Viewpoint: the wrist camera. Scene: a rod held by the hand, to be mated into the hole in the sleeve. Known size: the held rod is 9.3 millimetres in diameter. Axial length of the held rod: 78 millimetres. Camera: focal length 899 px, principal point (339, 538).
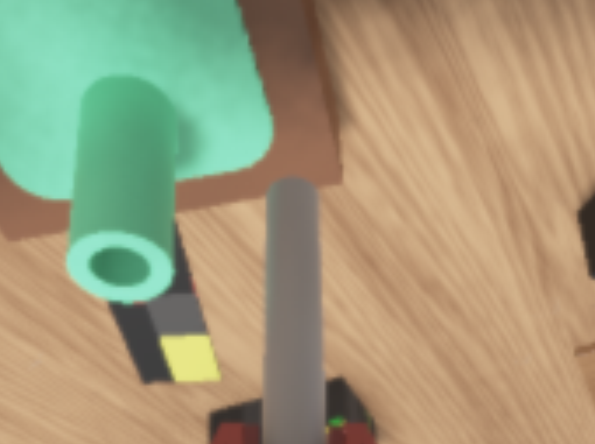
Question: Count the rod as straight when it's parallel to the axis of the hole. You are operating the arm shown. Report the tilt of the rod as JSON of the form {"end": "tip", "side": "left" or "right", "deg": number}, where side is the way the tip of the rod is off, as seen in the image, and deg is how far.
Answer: {"end": "tip", "side": "right", "deg": 2}
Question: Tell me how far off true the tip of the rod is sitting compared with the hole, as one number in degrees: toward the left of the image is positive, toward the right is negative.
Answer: -2°
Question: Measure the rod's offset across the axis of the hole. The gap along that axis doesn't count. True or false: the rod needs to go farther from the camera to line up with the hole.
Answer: True
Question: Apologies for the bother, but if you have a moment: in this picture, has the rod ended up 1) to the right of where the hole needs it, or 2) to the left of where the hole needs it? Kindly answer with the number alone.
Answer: 1
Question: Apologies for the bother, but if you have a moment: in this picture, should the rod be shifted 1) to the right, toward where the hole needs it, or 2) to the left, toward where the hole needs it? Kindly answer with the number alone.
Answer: 2
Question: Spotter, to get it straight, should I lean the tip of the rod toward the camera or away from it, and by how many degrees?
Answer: Toward the camera, 5°
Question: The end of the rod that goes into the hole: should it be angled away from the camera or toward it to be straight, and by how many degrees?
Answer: Toward the camera, 5°
